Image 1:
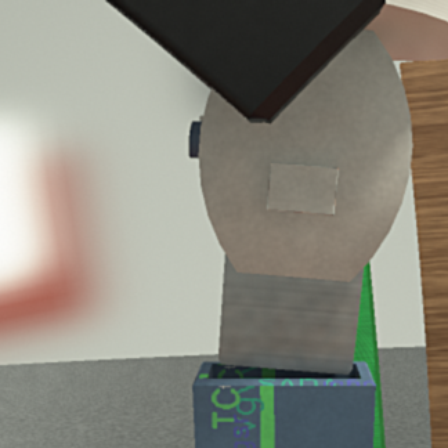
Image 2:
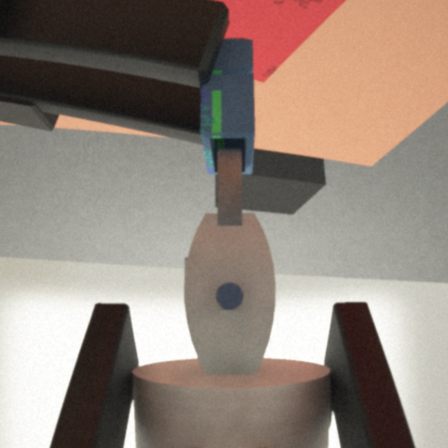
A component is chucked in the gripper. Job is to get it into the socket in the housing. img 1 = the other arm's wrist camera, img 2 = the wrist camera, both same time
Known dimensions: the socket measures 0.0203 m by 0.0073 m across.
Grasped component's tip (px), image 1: x=284, y=364
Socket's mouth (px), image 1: x=284, y=371
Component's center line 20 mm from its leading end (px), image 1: x=298, y=217
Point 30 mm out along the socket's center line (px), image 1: x=284, y=146
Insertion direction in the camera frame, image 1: [0.00, 0.95, 0.31]
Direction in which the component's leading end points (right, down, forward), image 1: [-0.08, 0.95, 0.31]
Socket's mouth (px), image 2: x=229, y=156
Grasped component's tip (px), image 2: x=230, y=160
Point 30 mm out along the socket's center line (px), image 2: x=229, y=295
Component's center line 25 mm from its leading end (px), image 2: x=230, y=276
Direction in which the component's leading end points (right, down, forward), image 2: [-0.01, -1.00, 0.08]
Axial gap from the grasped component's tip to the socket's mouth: 0.8 mm
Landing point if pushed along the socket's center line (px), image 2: x=230, y=157
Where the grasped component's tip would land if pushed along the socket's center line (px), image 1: x=284, y=370

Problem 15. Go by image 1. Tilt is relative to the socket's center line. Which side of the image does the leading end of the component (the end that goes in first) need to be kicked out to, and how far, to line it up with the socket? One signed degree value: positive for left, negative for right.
-4.9°

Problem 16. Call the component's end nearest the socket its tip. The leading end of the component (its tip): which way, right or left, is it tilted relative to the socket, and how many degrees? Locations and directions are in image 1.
Left, 4.9°

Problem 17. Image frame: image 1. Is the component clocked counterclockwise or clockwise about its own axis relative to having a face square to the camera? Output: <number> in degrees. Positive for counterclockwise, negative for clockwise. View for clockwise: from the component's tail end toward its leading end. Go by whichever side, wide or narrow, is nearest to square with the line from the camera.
1.4

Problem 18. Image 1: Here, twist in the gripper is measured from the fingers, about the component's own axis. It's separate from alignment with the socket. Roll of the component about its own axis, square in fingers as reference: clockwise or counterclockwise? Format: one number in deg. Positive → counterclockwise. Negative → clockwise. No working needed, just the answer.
0.9

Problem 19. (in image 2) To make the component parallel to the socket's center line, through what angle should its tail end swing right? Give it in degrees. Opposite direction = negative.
0.0

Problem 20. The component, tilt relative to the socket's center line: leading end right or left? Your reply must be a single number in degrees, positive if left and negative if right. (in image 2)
0.0
